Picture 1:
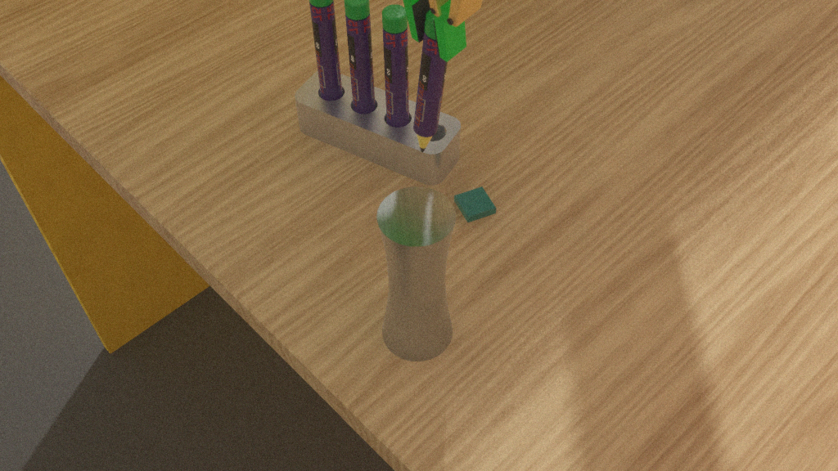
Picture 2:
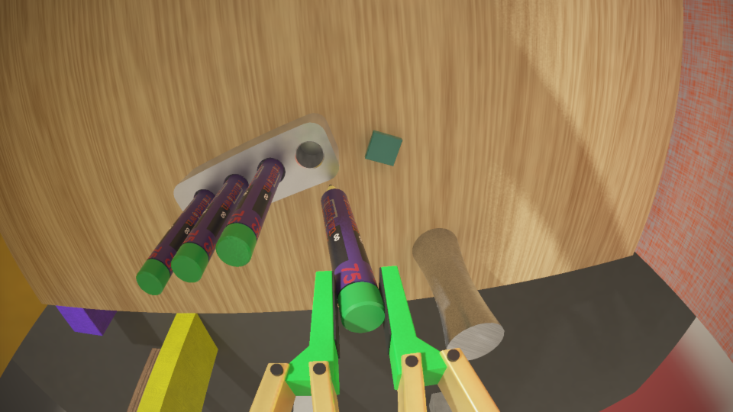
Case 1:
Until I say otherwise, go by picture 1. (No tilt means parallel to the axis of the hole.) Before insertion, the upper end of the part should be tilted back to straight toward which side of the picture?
Left
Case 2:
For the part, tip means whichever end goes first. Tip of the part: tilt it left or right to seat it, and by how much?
Right by 5.0°
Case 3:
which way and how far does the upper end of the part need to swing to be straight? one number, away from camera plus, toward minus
+4.2°
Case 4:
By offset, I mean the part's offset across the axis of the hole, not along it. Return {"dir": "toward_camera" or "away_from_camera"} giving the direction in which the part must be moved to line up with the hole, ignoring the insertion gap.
{"dir": "away_from_camera"}
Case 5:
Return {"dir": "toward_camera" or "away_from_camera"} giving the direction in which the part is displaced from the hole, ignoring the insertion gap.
{"dir": "toward_camera"}
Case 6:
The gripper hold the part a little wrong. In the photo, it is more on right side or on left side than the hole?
Left side
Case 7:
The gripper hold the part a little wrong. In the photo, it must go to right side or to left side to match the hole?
Right side
